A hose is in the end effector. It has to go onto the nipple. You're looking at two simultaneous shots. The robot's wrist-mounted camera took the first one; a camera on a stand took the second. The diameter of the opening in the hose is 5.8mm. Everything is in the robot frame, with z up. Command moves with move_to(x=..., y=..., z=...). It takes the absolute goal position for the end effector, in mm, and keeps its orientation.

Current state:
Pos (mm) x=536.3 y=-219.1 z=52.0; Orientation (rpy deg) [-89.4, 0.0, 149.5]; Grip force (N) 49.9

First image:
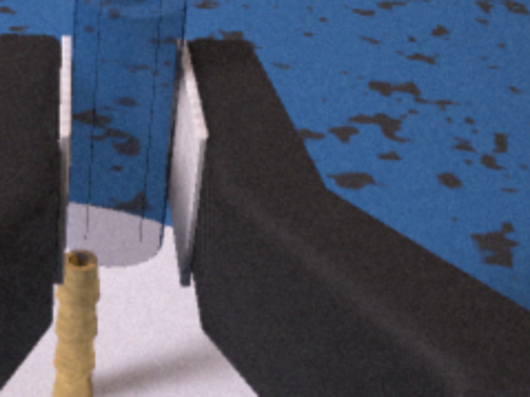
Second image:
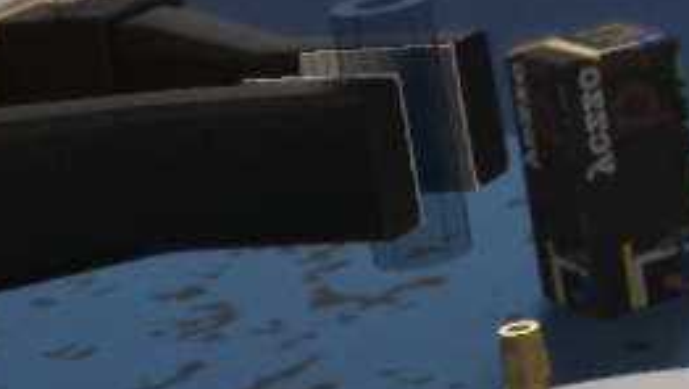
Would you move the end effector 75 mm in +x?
move_to(x=611.3, y=-219.1, z=52.0)
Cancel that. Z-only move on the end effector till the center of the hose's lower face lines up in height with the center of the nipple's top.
move_to(x=536.3, y=-219.1, z=42.9)
